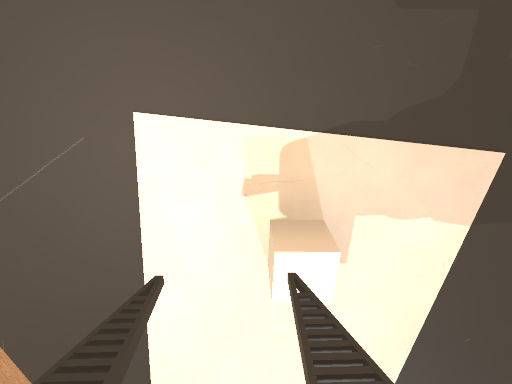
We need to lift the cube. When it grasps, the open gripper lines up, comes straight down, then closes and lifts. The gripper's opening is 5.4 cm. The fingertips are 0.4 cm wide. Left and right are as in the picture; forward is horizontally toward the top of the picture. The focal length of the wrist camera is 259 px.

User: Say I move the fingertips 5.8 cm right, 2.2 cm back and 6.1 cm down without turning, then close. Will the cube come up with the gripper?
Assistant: No.

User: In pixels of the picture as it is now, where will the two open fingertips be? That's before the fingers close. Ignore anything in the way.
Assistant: [280, 242] and [358, 241]

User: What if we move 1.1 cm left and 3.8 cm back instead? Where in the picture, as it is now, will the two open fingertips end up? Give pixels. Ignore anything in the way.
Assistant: [151, 341] and [261, 339]

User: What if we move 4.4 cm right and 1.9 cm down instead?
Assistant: [263, 252] and [370, 250]
